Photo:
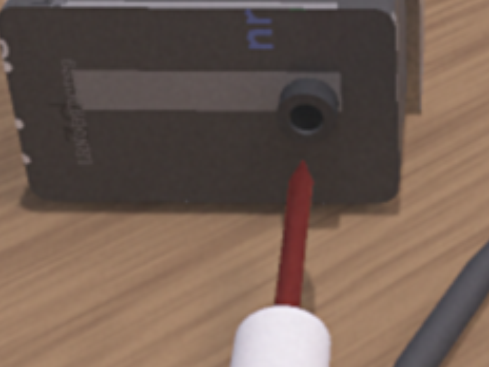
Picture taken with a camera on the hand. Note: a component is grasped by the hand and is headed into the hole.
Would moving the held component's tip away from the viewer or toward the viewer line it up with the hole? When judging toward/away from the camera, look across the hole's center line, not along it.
Toward
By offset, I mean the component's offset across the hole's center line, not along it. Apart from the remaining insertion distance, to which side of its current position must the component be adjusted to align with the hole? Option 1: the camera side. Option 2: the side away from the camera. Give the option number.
1
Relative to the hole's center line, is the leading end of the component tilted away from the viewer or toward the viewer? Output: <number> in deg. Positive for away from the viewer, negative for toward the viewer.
2
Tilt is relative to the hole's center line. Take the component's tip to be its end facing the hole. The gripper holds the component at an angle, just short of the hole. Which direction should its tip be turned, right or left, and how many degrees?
Right, 2 degrees
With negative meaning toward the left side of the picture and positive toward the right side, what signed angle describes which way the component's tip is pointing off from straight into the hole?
-2°
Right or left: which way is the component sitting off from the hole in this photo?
right
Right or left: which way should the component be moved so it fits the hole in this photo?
left
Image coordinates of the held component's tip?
(303, 161)
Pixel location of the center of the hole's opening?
(305, 119)
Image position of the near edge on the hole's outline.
(308, 105)
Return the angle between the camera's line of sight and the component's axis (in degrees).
35°
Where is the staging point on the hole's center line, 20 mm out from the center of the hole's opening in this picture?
(290, 197)
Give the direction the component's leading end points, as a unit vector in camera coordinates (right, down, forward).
[-0.04, -0.47, 0.88]
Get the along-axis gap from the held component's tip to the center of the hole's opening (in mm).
10.1 mm
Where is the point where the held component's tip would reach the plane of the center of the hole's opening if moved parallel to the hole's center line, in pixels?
(310, 123)
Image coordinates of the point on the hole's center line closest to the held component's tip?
(298, 156)
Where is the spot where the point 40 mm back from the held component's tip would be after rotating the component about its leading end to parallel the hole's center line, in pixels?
(267, 355)
